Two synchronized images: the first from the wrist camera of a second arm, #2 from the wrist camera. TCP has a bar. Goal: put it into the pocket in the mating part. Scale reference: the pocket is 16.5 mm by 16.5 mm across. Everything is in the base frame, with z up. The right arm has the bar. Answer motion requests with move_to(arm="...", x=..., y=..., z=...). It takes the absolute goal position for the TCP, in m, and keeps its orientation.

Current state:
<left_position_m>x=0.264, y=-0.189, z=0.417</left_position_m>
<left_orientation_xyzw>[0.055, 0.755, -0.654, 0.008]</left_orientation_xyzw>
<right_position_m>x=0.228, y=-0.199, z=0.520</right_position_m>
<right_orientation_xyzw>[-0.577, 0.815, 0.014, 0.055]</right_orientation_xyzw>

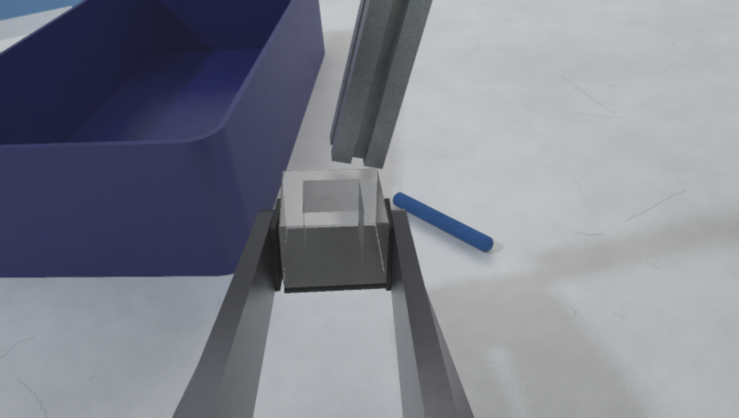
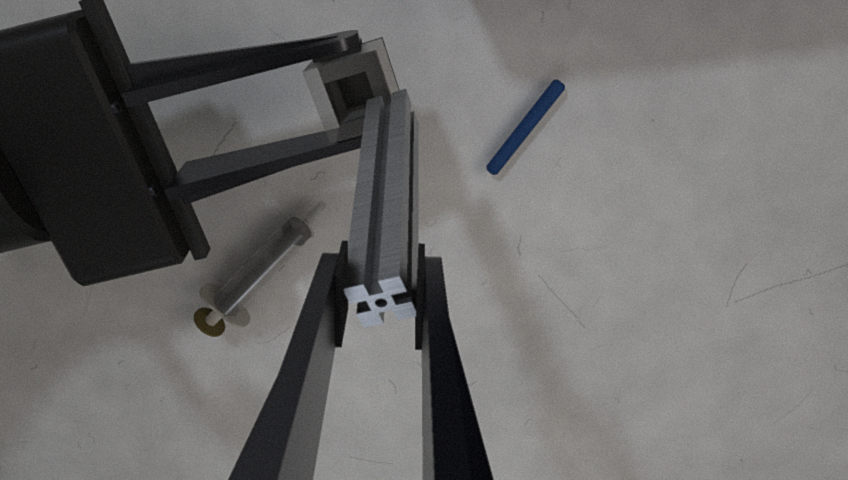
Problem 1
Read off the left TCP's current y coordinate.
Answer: -0.189 m
